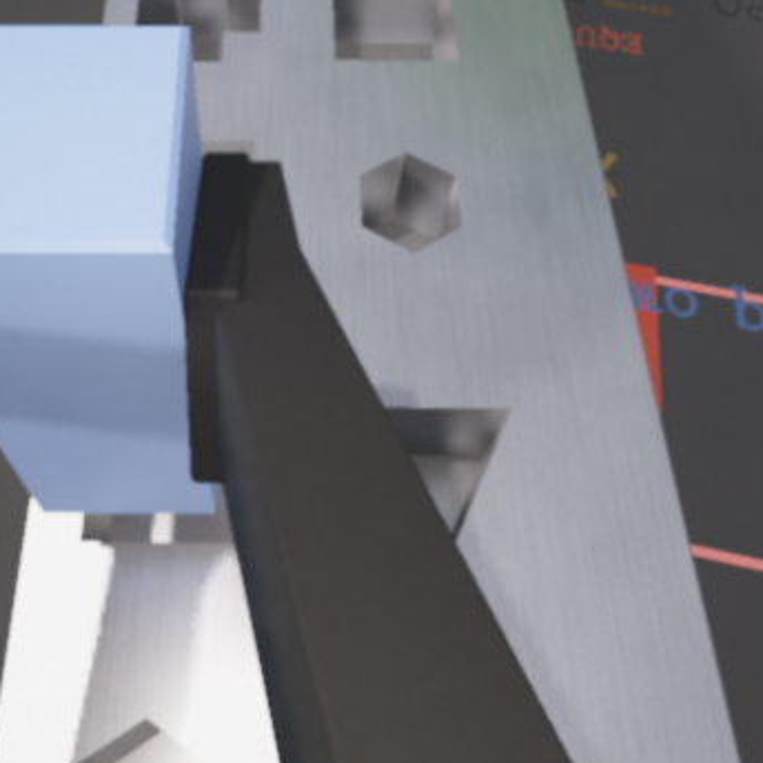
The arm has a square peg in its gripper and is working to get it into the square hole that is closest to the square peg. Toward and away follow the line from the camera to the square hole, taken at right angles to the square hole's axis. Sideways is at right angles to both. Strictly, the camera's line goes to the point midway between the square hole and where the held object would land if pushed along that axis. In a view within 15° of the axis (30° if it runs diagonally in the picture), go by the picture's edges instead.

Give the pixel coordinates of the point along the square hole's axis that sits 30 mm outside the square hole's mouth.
(147, 401)
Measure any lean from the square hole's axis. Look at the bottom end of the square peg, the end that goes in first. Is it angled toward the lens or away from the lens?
toward
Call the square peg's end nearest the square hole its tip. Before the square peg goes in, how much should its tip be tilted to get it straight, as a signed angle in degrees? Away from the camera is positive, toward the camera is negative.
+2°
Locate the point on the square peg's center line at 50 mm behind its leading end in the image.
(93, 283)
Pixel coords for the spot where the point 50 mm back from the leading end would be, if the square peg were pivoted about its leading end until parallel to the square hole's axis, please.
(89, 297)
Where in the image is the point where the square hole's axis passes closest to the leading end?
(154, 425)
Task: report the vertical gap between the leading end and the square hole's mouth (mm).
18.4 mm
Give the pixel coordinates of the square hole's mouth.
(165, 457)
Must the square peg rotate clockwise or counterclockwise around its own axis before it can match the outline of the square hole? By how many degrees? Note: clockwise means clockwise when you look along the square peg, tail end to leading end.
0 deg
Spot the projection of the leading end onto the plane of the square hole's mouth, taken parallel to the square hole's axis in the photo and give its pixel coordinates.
(149, 458)
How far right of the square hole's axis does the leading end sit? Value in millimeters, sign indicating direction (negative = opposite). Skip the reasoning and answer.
-2.6
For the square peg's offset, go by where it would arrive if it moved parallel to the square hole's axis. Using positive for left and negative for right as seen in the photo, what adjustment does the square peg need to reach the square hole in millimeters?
-2.6 mm
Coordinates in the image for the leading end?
(137, 426)
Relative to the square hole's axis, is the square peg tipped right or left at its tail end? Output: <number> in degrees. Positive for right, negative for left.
1
